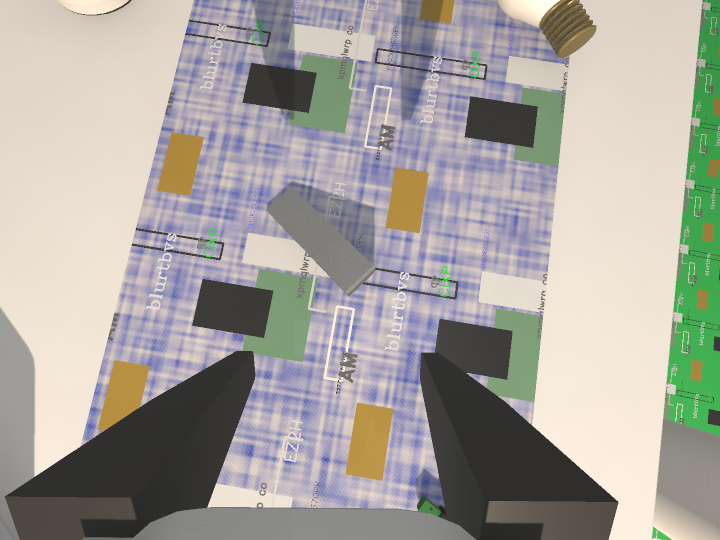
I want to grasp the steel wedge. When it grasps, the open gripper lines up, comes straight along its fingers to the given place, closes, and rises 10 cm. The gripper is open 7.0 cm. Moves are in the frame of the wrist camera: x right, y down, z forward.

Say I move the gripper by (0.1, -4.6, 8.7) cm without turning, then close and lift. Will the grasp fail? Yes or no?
No
